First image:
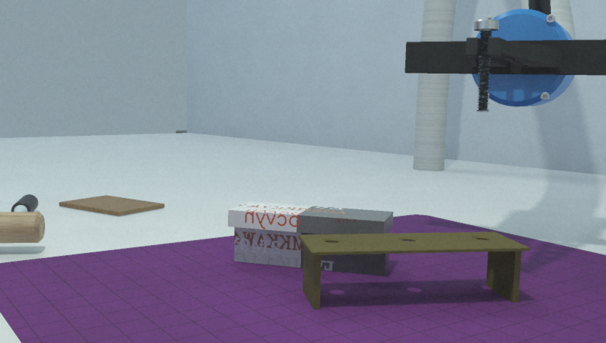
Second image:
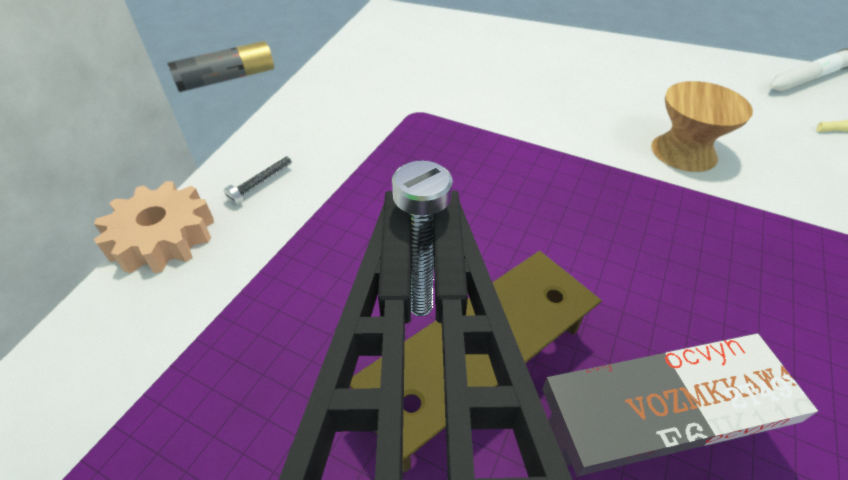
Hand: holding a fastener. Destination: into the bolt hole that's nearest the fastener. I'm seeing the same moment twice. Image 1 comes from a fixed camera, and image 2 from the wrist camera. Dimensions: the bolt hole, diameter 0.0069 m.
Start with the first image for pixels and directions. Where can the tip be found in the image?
(482, 111)
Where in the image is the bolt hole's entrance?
(482, 237)
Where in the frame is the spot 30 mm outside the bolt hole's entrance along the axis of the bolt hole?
(485, 176)
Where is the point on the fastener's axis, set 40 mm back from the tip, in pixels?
(486, 26)
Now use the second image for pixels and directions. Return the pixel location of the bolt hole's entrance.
(411, 402)
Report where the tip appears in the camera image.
(420, 307)
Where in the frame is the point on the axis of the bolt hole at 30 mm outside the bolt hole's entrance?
(409, 359)
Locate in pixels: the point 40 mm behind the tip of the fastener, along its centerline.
(422, 188)
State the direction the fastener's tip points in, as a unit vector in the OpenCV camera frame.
[-0.02, 0.68, 0.74]
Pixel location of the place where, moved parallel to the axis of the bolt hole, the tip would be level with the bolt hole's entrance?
(421, 408)
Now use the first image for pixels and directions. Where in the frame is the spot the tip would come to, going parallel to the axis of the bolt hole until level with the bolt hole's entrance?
(476, 236)
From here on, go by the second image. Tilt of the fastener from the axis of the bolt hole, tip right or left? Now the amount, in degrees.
Left, 1°
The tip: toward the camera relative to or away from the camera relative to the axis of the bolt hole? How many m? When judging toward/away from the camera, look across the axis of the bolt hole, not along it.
Toward, 0.0022 m
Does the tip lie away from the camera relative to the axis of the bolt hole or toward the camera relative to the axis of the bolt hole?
Toward
